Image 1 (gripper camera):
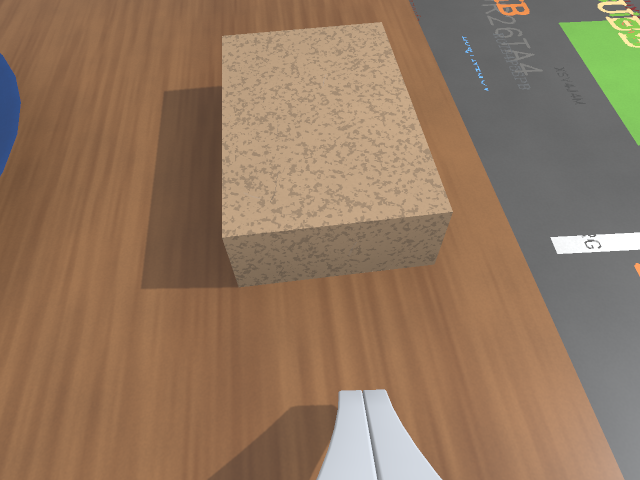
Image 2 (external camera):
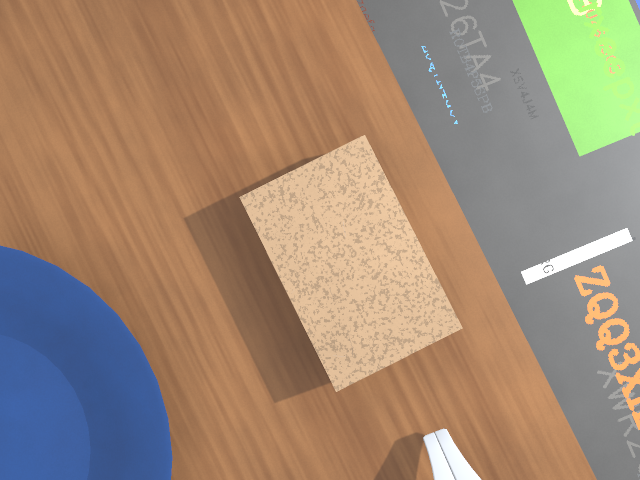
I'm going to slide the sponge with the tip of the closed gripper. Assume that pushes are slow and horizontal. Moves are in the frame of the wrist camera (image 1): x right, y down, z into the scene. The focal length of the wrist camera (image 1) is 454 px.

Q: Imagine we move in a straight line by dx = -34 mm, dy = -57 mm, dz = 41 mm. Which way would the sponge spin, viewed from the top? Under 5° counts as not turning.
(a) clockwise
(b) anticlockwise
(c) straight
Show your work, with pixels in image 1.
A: The push goes from (362, 395) to (258, 201).
In image 1, it goes mostly up.
The center of mass is at (318, 139). Projected to the push's height, it's at (318, 147).
The push's line passes left of the center of mass.
Pushing up, left of the center of mass, turns it clockwise.
Answer: a
